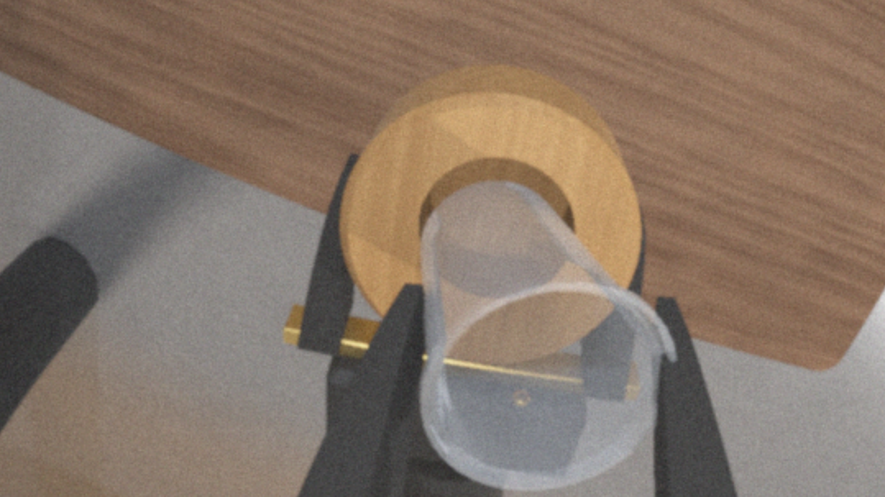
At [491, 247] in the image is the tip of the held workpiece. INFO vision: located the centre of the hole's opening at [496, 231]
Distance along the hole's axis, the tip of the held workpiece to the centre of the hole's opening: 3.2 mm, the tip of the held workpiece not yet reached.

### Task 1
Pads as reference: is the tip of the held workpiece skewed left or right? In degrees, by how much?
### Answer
18 deg left
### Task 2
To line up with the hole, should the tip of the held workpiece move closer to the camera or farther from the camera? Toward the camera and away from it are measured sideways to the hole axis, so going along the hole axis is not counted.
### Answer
Closer
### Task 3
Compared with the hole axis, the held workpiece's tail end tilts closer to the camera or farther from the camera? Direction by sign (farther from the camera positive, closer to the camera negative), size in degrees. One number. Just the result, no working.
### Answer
-1
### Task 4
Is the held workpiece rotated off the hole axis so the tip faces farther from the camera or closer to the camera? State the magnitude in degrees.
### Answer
1 deg farther
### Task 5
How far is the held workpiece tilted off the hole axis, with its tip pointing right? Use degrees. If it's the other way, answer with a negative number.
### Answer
-12
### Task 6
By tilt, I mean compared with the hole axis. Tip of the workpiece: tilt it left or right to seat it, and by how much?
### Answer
Right by 12°
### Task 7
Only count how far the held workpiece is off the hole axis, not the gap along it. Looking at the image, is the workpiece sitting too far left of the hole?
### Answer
Yes
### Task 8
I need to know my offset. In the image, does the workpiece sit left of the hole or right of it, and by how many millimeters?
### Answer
Left of it, 0.8 mm
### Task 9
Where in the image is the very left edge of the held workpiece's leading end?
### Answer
[420, 247]
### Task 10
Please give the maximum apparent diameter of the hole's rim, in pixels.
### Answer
157
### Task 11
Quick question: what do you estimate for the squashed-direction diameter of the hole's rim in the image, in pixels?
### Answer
140
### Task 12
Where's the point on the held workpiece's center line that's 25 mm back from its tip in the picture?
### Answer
[515, 307]
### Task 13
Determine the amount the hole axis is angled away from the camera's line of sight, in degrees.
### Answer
26
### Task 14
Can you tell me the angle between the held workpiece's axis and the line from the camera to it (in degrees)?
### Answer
28
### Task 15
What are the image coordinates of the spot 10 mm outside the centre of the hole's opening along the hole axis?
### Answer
[495, 252]
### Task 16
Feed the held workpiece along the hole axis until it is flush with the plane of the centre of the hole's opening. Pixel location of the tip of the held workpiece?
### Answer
[492, 240]
